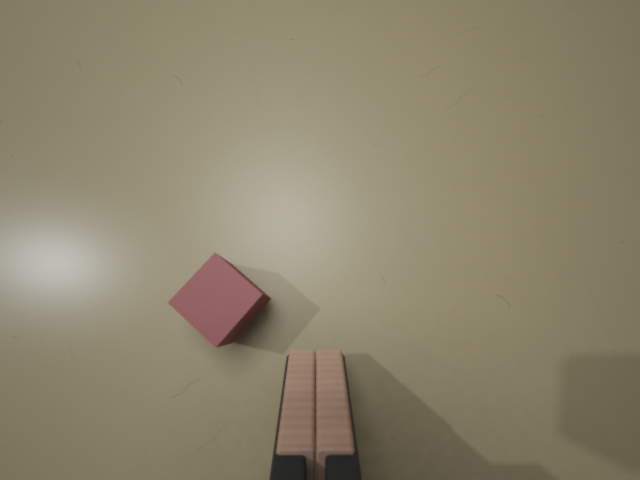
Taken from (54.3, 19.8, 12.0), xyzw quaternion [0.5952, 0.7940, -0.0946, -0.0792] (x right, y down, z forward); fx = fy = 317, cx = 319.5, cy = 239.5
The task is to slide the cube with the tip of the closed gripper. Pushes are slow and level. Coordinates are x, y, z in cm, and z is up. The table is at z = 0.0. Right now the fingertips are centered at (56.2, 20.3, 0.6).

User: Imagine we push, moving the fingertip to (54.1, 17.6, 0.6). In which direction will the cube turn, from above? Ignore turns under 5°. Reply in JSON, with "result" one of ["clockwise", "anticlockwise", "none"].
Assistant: {"result": "anticlockwise"}
